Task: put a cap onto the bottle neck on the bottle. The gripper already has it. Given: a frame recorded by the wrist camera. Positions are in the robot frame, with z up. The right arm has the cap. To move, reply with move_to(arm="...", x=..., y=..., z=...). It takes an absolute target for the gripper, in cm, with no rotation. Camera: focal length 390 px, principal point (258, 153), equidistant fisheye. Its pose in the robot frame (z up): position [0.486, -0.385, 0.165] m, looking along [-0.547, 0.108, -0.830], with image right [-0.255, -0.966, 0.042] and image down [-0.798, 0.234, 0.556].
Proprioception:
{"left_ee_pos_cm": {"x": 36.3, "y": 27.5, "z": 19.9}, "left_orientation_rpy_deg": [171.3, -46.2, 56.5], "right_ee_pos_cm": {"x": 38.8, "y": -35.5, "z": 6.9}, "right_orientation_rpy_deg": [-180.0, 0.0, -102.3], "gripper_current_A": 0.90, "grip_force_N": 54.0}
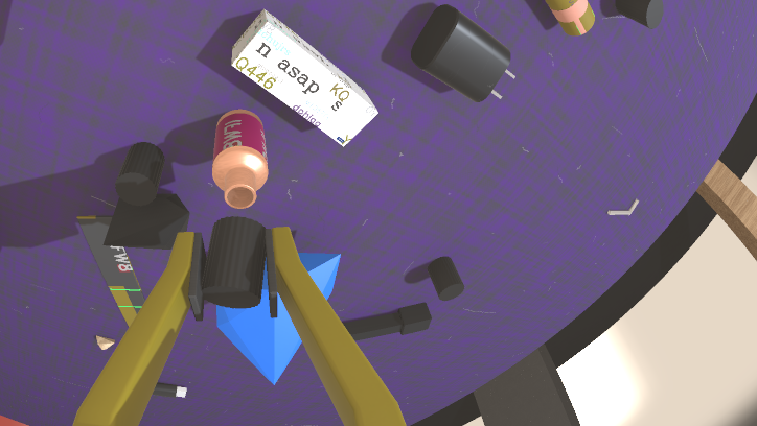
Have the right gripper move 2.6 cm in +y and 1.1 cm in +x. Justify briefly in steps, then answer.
Now at {"x": 38.8, "y": -35.5, "z": 6.9}
Move by {"x": 1.1, "y": 2.6, "z": 0.0}
x: 38.8 + 1.1 = 39.9
y: -35.5 + 2.6 = -32.9
z: 6.9 + 0.0 = 6.9
Final answer: move_to(arm="right", x=39.9, y=-32.9, z=6.9)
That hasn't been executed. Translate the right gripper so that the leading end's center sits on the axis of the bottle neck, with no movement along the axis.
move_to(arm="right", x=39.3, y=-35.6, z=6.9)
